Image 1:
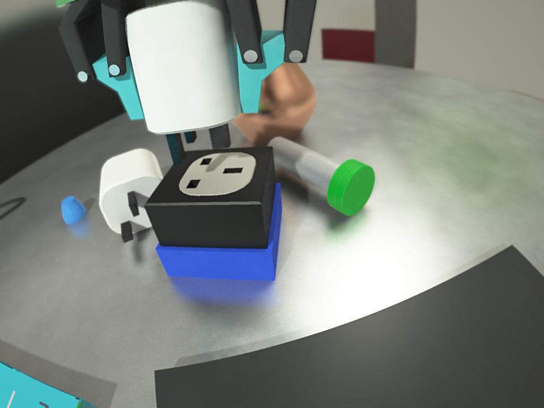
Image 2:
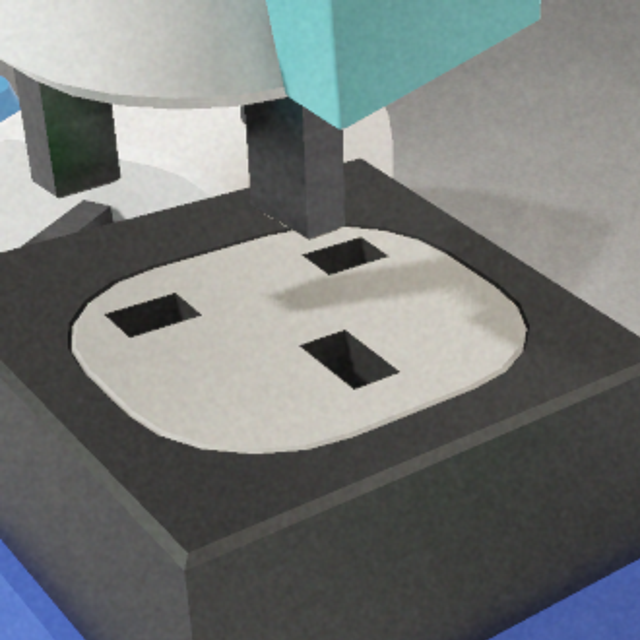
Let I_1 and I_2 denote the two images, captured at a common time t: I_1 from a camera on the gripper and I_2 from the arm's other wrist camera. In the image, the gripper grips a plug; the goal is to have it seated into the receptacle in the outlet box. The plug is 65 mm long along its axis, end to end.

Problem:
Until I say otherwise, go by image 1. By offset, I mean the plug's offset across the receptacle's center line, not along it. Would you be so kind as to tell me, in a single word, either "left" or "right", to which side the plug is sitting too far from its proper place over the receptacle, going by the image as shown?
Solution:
left
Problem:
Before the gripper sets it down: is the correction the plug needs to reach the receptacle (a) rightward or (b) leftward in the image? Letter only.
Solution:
a
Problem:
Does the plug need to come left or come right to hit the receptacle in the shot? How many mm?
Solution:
Right, 3 mm
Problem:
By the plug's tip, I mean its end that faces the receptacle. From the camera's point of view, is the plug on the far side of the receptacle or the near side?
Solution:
The near side
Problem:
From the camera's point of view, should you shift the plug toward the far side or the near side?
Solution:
The far side
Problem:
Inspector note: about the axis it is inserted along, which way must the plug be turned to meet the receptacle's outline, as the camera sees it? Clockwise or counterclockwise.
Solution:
clockwise
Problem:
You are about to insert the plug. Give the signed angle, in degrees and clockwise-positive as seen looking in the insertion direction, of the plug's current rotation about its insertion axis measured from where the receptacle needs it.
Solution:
-5°
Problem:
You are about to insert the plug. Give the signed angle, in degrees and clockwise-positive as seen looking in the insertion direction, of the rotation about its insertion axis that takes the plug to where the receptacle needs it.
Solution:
+5°
